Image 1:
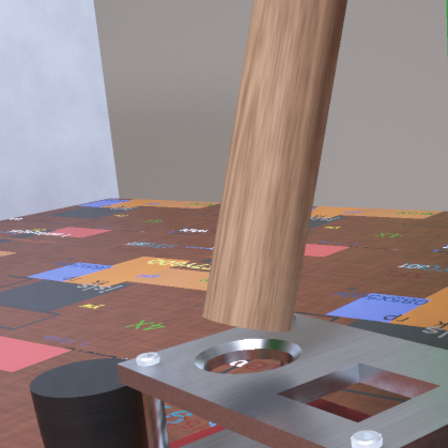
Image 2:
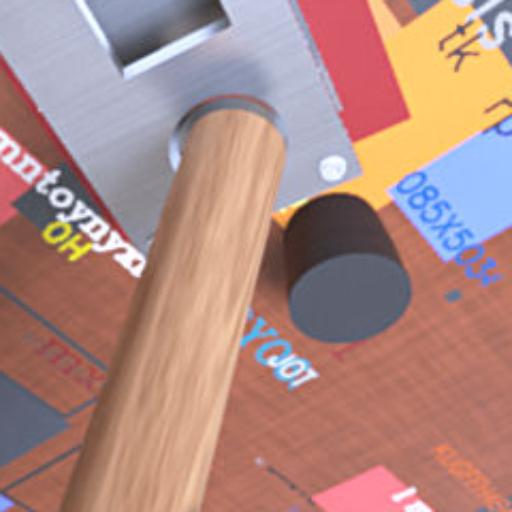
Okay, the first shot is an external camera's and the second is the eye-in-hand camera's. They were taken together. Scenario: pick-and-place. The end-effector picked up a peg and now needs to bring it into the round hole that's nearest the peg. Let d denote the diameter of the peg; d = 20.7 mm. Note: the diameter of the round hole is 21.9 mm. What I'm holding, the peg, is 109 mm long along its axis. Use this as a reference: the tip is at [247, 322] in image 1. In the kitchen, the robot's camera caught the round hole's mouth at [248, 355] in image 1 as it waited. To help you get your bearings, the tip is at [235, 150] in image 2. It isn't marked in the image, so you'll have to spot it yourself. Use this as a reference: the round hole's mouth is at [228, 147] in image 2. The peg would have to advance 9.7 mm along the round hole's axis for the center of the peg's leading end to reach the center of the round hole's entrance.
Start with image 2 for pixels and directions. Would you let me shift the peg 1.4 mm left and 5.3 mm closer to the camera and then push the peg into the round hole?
Not yet. That move goes the wrong way. Tilt the peg's back end 17° right and 3° closer to the camera, pivoting on its tip. Move the peg 1.4 mm left and 5.3 mm farther from the camera. Then push it straight in.
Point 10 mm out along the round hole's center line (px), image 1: [244, 315]
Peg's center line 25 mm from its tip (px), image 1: [265, 215]
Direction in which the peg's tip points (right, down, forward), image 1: [-0.17, 0.98, 0.09]
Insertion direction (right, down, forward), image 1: [0.07, 0.96, 0.26]
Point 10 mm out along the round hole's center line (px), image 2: [232, 174]
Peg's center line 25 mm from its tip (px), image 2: [211, 234]
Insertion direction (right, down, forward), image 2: [0.00, -0.72, 0.69]
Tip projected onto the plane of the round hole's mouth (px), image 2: [231, 125]
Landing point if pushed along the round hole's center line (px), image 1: [251, 362]
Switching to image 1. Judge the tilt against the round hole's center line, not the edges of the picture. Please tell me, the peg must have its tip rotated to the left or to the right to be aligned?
To the right.
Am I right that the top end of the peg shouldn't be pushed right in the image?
Yes
